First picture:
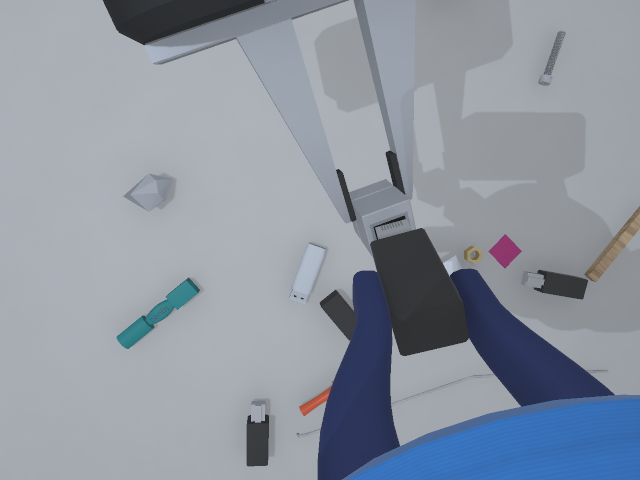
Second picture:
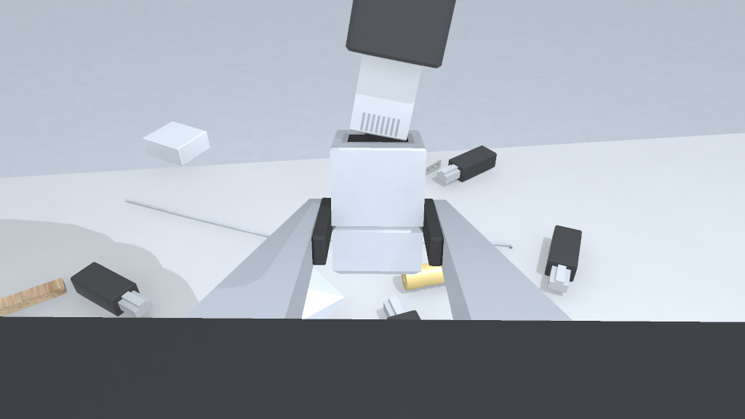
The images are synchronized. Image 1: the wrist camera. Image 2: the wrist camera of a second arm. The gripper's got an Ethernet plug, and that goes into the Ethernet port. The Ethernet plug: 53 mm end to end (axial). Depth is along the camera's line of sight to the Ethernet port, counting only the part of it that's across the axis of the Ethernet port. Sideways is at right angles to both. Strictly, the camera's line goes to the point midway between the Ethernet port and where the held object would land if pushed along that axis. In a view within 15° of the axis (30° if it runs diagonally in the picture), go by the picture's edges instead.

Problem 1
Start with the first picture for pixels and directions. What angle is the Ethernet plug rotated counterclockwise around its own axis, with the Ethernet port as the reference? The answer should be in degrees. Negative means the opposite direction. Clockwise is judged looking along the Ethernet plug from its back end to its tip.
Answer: 0
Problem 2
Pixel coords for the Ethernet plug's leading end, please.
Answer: [392, 230]
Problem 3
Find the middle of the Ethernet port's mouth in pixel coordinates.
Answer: [391, 229]
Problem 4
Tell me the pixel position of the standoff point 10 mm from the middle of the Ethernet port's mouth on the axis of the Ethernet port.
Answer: [401, 240]
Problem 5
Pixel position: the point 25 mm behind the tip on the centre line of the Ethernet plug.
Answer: [406, 268]
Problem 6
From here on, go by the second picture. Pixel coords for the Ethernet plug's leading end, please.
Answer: [377, 132]
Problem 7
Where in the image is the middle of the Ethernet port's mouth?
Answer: [378, 138]
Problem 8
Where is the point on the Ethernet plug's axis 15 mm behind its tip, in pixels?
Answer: [392, 58]
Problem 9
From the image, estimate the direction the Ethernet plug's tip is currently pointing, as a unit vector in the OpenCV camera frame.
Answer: [-0.19, 0.93, 0.33]
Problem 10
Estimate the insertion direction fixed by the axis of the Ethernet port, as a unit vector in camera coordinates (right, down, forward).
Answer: [-0.01, 0.94, 0.35]
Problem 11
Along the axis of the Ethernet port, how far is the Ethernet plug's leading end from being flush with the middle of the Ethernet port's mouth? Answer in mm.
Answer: 1.2 mm
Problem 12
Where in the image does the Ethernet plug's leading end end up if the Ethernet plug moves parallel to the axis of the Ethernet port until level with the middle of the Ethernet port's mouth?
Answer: [377, 138]
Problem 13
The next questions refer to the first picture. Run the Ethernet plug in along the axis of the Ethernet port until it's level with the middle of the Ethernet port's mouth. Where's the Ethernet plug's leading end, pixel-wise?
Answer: [391, 229]
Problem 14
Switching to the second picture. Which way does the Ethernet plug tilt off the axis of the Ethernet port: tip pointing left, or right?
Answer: left
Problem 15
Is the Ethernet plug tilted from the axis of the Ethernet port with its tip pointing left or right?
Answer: left
